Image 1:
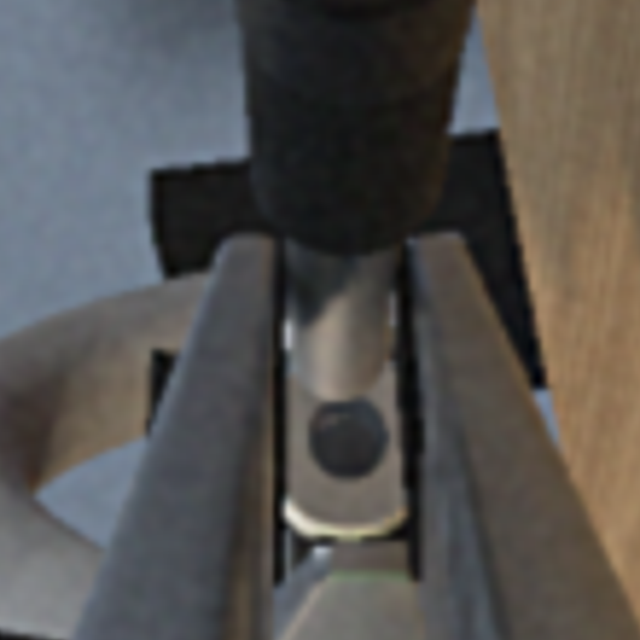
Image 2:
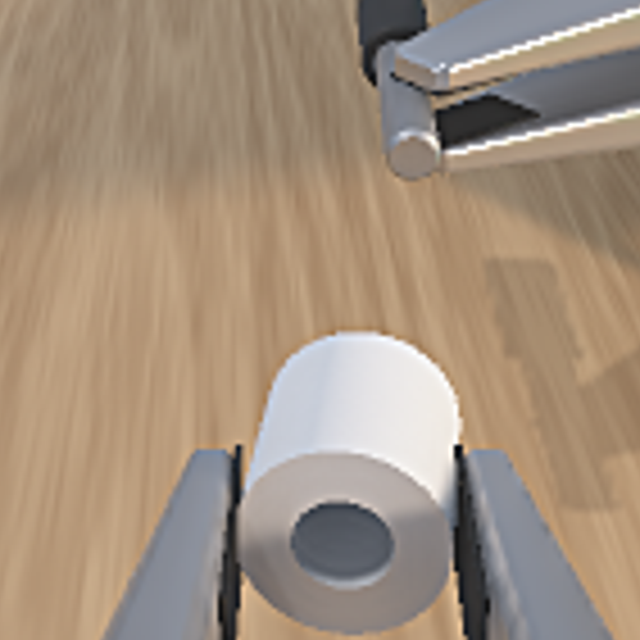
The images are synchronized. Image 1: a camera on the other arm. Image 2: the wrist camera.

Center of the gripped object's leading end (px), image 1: (348, 437)
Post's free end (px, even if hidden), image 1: (338, 354)
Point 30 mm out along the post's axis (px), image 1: (334, 450)
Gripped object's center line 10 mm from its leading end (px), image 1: (346, 448)
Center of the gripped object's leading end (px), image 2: (363, 415)
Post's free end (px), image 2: (413, 157)
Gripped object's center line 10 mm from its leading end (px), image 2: (353, 476)
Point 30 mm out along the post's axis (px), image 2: (429, 259)
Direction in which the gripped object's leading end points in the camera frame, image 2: [0.13, -0.33, 0.94]
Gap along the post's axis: 59.1 mm
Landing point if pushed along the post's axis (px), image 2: (351, 170)
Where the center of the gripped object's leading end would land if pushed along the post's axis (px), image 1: (360, 251)
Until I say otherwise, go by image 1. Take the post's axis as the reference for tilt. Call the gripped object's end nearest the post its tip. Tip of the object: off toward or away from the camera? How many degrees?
Toward, 7.0°
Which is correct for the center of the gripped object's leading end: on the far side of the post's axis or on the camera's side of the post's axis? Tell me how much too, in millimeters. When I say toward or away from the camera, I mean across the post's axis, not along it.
8.8 mm to the far side
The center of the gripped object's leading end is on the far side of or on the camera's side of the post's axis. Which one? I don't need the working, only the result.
Far side
